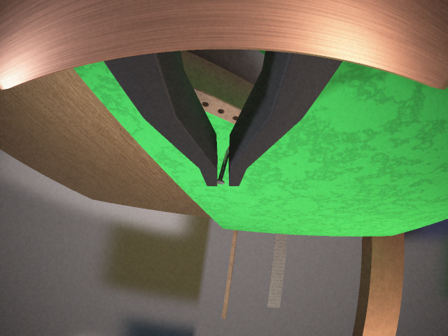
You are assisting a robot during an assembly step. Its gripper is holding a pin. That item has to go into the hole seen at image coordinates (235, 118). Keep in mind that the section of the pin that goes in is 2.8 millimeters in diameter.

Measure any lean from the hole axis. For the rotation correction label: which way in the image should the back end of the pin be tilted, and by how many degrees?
Right, 6°
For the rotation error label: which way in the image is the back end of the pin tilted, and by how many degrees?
Left, 6°
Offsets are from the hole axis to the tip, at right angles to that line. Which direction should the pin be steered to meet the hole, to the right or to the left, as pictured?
It should be steered to the right.
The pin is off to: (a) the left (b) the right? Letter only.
a
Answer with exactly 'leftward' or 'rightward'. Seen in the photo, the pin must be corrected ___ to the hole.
rightward
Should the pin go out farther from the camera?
No
